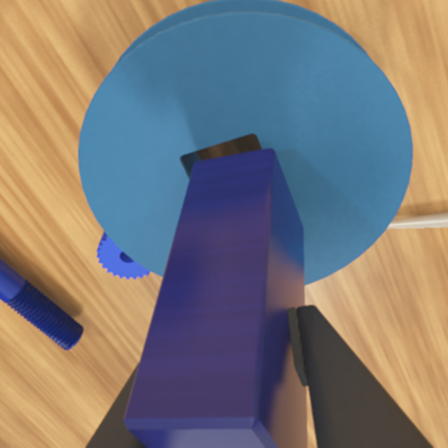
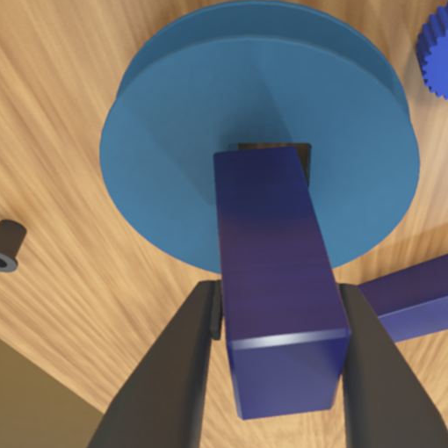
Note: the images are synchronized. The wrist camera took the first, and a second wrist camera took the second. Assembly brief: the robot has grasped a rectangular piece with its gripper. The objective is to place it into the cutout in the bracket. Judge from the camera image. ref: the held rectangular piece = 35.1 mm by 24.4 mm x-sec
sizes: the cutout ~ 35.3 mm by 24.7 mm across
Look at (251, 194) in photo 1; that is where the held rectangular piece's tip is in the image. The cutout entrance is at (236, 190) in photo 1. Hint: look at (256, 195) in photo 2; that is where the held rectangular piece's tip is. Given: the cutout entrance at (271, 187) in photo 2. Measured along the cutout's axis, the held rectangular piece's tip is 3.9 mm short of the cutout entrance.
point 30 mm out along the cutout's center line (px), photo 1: (236, 262)
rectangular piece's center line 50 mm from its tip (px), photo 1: (231, 369)
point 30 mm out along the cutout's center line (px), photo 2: (267, 261)
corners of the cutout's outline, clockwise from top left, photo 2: (227, 143), (311, 142), (307, 223), (238, 223)
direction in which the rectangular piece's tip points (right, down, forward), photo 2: [-0.12, -0.74, 0.66]
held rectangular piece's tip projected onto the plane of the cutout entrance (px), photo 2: (257, 186)
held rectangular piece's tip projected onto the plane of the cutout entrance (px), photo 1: (250, 186)

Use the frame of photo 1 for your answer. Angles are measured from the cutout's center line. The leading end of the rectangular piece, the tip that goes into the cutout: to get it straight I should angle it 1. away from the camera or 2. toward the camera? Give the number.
1

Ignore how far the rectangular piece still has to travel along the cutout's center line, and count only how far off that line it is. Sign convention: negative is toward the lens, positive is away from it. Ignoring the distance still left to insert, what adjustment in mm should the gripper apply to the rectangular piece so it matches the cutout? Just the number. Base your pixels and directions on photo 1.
1.1

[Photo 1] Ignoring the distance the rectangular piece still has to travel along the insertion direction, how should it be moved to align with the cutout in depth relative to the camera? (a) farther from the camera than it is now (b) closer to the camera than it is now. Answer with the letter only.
a

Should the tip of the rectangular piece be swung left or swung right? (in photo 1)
It should be swung left.

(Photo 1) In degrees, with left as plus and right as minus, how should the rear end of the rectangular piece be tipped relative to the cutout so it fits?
-7°

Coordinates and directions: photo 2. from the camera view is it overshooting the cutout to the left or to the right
to the left
